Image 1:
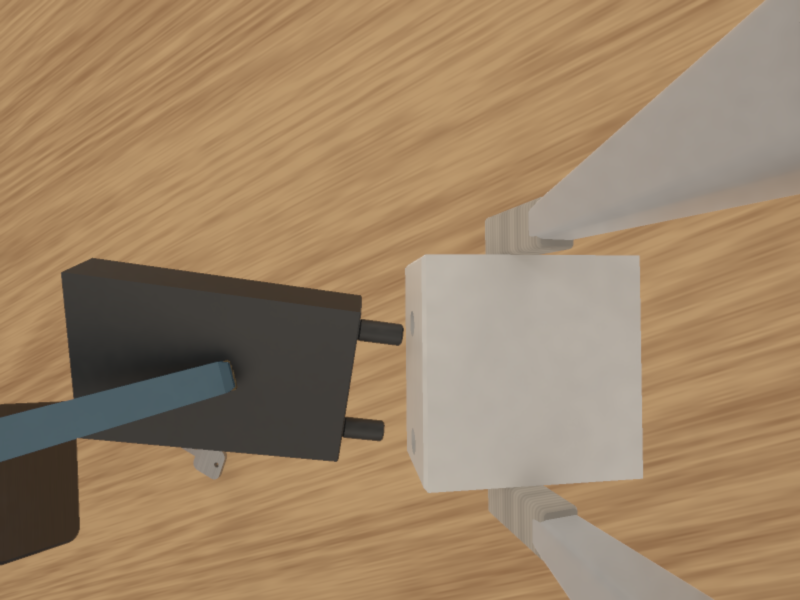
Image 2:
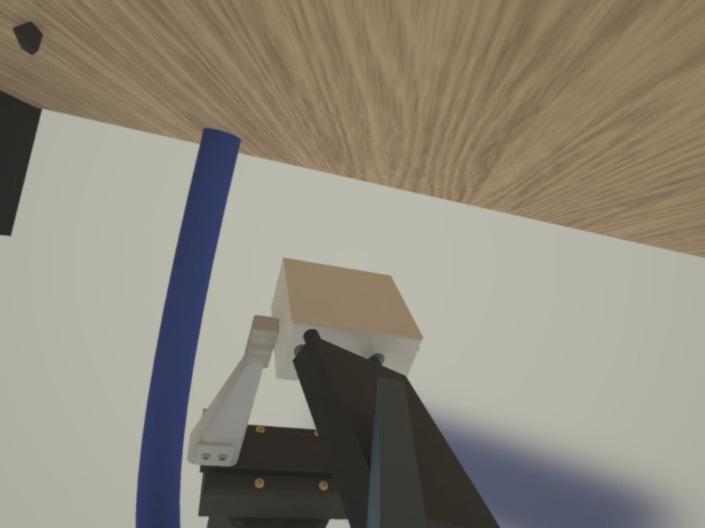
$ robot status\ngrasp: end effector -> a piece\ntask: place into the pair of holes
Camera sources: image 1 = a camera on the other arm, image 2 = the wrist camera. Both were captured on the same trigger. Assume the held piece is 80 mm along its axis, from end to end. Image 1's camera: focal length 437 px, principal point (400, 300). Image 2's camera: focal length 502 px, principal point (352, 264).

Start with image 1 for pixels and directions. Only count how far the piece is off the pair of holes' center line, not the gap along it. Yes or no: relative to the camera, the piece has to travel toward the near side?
Yes
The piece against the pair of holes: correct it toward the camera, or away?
toward the camera
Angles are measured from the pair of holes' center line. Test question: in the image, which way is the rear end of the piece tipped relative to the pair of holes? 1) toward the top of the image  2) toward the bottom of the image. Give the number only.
1
